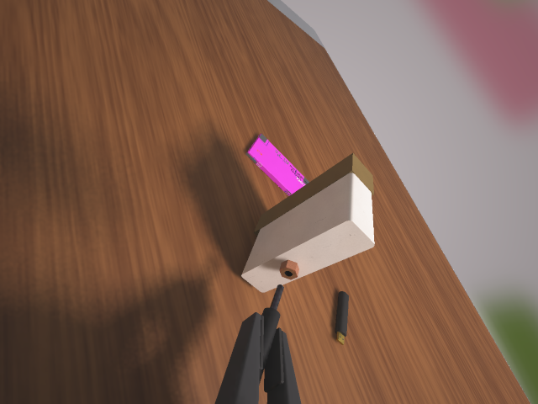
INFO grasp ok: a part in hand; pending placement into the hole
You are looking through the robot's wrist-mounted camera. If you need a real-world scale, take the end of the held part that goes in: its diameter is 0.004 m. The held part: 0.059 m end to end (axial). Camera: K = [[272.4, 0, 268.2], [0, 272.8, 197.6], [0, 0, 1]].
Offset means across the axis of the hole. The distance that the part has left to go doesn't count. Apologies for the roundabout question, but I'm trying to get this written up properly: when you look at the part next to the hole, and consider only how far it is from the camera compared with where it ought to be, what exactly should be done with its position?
Move it closer to the camera
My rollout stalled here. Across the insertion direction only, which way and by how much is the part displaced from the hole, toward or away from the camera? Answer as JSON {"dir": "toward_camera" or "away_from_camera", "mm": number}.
{"dir": "away_from_camera", "mm": 7.1}
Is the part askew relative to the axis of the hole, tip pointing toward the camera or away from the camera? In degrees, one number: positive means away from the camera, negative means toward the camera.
+2.4
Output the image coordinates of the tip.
(280, 286)
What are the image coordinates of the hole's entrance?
(288, 273)
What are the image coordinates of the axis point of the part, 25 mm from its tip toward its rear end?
(267, 325)
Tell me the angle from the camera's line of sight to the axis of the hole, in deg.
53.2 deg
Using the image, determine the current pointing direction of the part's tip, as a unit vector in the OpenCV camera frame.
[0.30, -0.54, 0.79]
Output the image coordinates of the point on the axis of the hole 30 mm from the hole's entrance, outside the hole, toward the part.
(276, 322)
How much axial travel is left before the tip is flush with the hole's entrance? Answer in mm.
4.5 mm
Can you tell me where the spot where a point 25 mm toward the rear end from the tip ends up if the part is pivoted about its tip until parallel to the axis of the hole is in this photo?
(270, 327)
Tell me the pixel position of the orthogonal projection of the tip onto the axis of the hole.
(286, 280)
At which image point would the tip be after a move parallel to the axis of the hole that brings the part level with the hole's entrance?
(282, 279)
